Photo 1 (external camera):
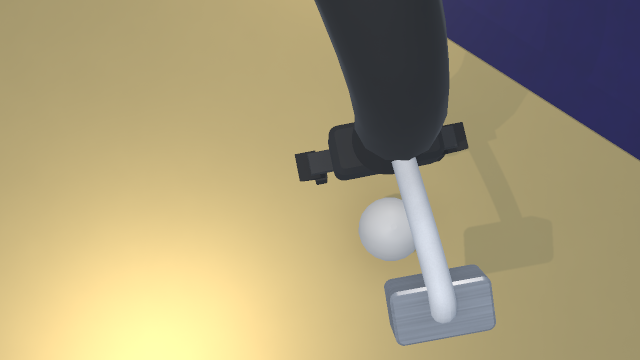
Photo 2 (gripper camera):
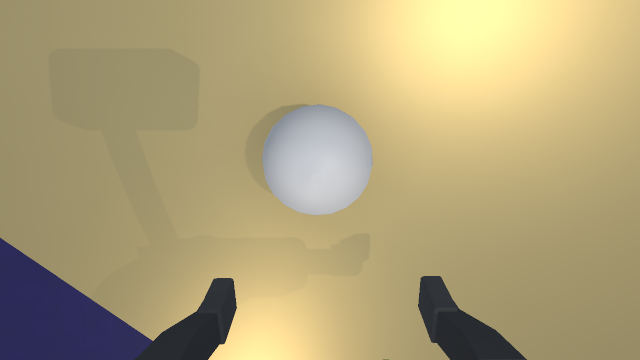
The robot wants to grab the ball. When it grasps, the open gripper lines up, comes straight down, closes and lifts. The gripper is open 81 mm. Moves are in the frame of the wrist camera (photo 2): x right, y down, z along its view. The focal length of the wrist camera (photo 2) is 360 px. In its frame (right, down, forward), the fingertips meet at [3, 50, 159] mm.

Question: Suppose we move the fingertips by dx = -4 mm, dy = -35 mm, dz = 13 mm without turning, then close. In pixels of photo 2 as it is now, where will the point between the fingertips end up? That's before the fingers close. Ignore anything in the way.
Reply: [318, 212]

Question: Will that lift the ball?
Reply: No.

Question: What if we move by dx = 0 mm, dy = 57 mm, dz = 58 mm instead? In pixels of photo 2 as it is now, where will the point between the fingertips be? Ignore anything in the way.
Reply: [325, 356]

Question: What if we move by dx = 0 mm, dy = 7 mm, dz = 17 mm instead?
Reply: [326, 295]

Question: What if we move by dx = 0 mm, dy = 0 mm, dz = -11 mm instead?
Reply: [327, 301]

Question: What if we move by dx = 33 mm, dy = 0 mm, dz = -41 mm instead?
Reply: [428, 332]

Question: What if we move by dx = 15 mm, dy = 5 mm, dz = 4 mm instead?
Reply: [359, 301]

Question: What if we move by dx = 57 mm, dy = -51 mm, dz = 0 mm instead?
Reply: [455, 177]

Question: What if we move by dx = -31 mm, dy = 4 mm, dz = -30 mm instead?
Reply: [242, 331]

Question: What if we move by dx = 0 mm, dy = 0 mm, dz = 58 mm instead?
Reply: [325, 262]
